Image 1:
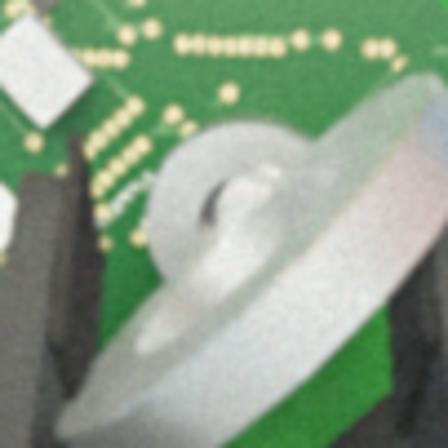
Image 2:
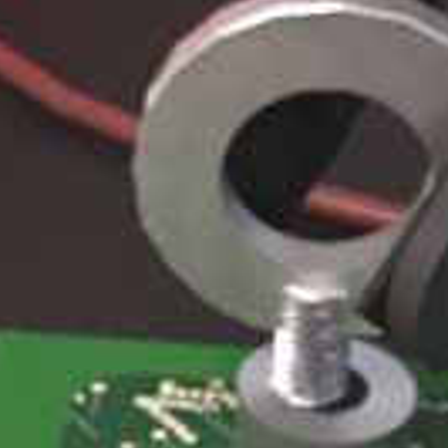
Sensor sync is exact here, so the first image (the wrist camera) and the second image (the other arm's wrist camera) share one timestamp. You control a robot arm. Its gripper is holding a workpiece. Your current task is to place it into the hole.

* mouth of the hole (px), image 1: (246, 223)
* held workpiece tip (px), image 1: (264, 210)
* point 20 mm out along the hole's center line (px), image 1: (247, 263)
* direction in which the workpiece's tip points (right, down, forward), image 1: [0.02, 0.01, 1.00]
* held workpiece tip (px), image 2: (306, 382)
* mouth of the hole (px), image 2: (326, 386)
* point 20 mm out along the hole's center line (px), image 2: (337, 251)
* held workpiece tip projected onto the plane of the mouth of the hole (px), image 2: (306, 384)
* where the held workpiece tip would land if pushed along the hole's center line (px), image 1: (264, 209)

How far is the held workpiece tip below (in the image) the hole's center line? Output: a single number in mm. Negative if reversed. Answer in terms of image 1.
-1.5

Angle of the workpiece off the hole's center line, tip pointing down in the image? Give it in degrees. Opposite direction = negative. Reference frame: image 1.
0

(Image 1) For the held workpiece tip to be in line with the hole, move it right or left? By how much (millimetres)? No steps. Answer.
1.9 mm left

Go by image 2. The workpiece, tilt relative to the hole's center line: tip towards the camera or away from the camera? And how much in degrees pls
1° away

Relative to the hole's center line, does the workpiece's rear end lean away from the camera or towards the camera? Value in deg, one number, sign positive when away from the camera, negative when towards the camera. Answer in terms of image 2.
-1
